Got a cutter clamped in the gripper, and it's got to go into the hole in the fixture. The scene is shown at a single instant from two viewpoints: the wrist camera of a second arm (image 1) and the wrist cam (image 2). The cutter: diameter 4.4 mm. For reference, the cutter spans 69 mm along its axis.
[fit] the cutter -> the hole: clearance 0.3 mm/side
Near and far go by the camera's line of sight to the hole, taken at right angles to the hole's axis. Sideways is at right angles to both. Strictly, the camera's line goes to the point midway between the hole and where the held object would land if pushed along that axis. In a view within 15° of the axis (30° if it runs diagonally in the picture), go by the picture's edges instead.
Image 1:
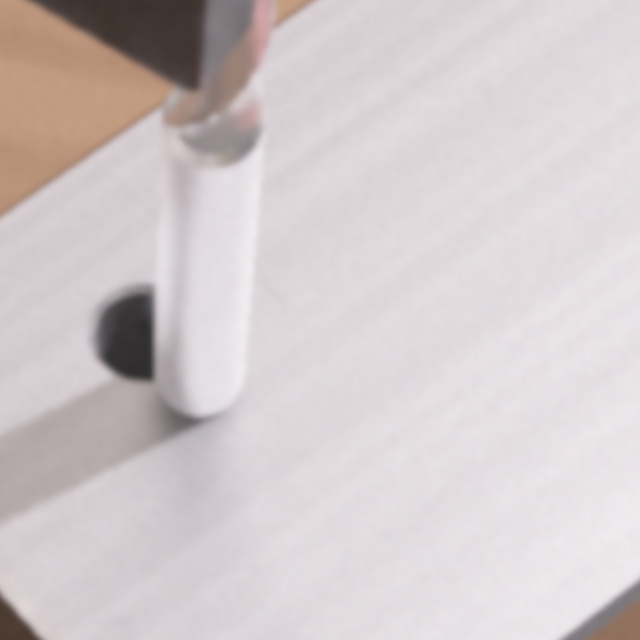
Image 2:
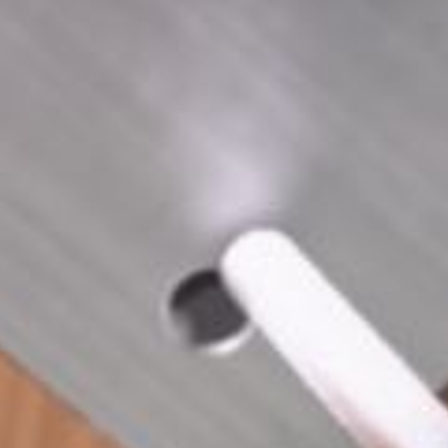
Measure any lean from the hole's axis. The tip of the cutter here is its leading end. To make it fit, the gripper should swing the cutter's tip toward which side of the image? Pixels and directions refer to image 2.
Right
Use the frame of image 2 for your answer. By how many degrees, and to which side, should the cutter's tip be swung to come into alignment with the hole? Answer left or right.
9.4 degrees, right
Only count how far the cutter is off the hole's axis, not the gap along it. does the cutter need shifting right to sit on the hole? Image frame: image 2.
no
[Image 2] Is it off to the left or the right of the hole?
right
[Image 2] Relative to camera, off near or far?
Near
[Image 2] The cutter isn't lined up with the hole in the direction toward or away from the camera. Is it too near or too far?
Too near
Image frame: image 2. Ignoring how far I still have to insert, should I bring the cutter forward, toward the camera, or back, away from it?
I should bring it back.
